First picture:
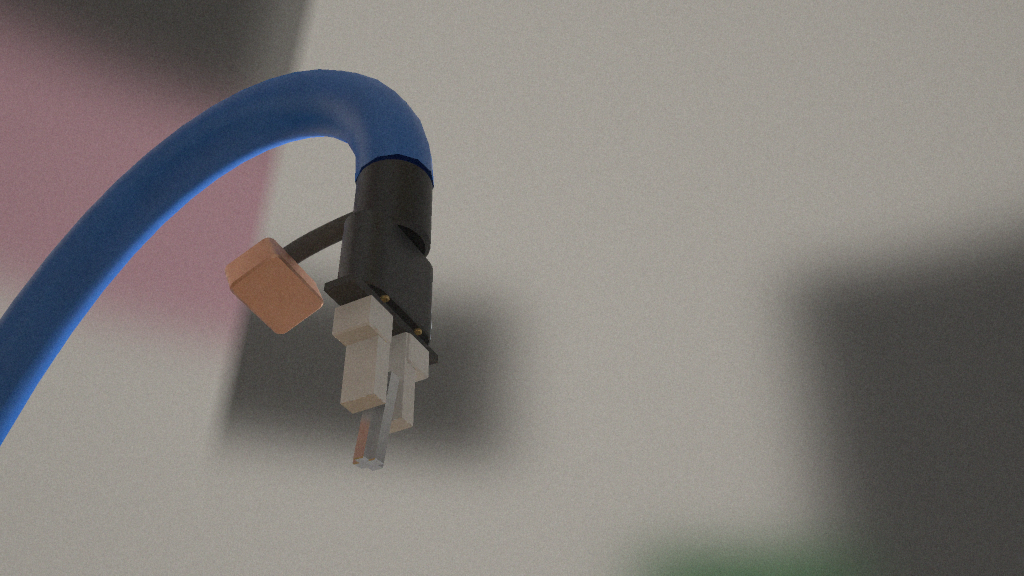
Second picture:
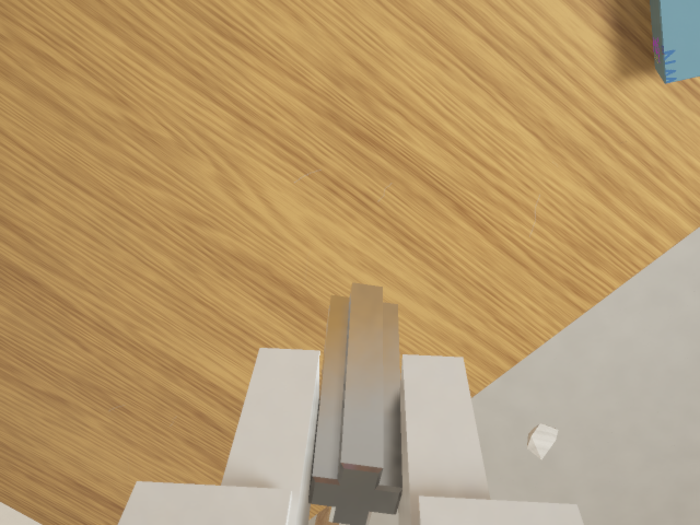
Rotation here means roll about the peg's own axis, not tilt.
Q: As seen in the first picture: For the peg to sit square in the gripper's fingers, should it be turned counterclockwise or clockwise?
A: clockwise
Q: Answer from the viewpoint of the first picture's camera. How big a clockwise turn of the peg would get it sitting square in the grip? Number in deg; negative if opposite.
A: 7
